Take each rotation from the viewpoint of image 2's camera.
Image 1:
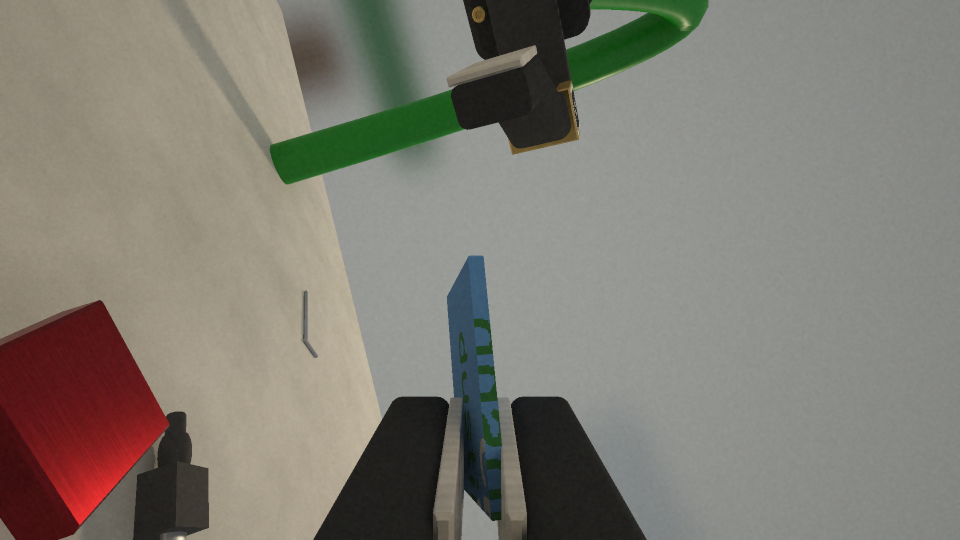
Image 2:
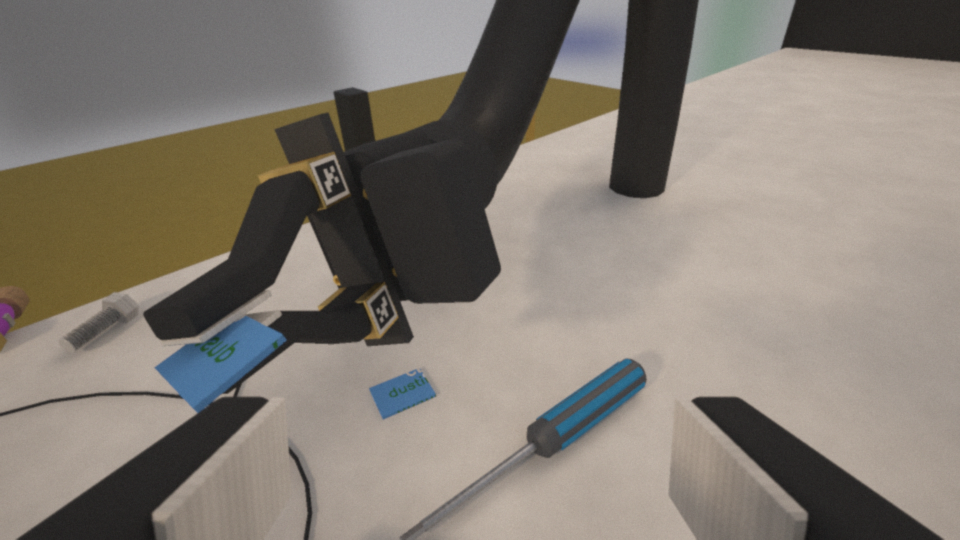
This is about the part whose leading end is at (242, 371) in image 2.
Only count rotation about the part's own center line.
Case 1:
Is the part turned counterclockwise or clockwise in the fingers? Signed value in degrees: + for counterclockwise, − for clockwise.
11
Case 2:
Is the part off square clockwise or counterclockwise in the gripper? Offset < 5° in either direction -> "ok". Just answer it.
Counterclockwise
